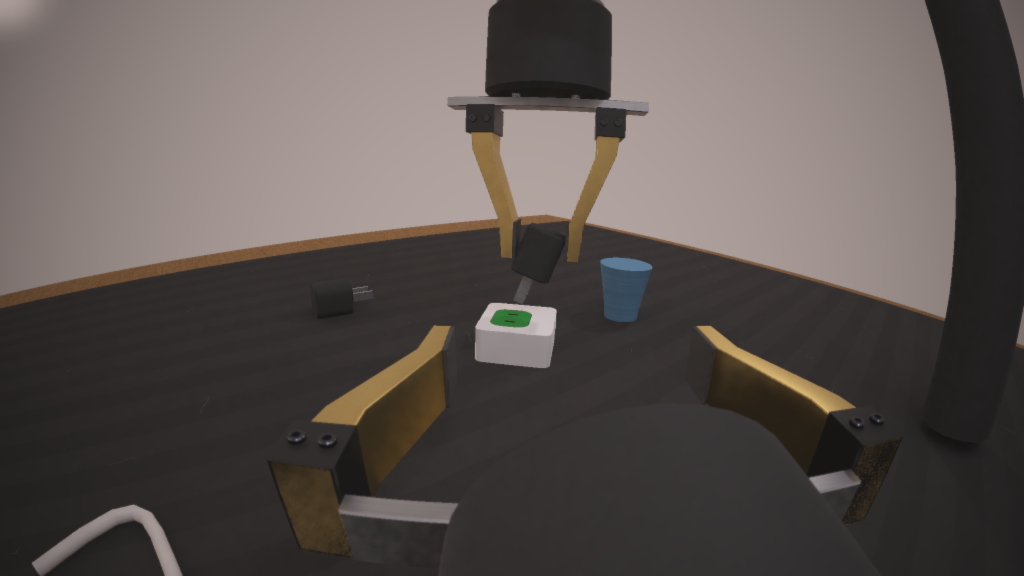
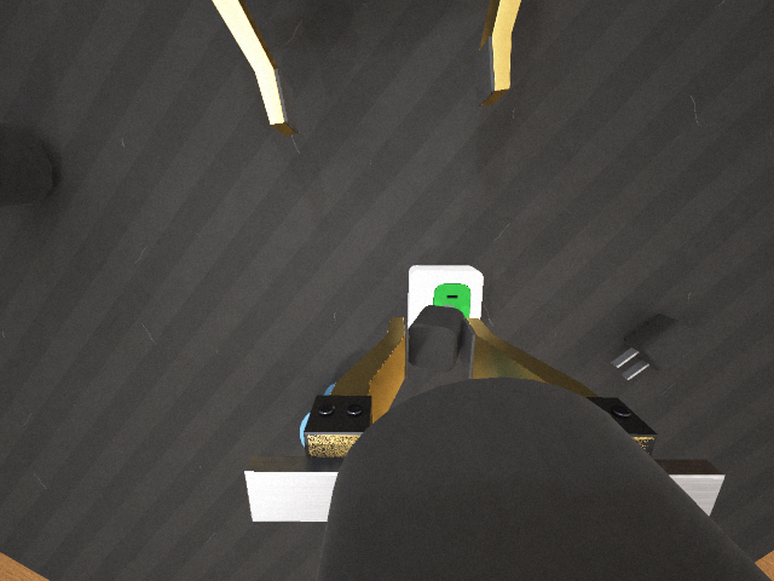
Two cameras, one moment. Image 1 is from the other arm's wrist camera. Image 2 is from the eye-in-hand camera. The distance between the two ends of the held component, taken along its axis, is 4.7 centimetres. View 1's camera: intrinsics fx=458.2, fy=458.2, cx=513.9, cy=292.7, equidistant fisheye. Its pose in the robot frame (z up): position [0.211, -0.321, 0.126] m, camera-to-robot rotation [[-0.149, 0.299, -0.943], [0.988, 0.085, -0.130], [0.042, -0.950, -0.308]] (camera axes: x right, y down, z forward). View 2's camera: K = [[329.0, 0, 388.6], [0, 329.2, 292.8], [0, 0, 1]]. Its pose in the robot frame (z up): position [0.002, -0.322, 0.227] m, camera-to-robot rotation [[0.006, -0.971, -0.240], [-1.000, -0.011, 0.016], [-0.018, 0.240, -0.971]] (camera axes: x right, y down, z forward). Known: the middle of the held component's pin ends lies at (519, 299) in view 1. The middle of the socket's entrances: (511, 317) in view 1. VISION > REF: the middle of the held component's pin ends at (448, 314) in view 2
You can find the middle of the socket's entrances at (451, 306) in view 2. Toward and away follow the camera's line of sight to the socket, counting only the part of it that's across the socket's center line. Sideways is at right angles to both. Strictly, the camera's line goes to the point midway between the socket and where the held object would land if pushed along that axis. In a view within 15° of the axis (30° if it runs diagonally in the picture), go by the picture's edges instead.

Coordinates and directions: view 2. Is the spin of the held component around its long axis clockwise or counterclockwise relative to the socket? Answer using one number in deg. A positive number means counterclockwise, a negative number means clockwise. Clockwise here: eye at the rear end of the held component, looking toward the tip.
-1
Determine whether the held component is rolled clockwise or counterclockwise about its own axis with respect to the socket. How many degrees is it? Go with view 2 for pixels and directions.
Clockwise, 1°
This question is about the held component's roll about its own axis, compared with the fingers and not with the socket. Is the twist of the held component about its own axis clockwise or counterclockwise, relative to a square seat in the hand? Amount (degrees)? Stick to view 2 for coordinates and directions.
0°
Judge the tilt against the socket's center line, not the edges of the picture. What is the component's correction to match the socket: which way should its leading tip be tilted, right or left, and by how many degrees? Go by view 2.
Left, 19 degrees
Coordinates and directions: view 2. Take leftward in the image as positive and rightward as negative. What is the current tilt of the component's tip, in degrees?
-19°
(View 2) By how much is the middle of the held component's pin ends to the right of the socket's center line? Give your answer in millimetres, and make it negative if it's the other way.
-4.6
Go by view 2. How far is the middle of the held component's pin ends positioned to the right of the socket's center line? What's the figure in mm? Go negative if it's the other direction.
-4.6
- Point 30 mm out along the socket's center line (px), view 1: (513, 272)
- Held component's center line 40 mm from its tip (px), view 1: (544, 241)
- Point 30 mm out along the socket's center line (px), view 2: (460, 321)
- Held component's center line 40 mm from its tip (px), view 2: (433, 342)
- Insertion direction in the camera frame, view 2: [0.02, -0.24, 0.97]
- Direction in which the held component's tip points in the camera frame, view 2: [0.34, -0.30, 0.89]
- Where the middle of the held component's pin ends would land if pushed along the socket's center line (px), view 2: (445, 309)
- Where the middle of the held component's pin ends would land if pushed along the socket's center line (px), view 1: (518, 317)
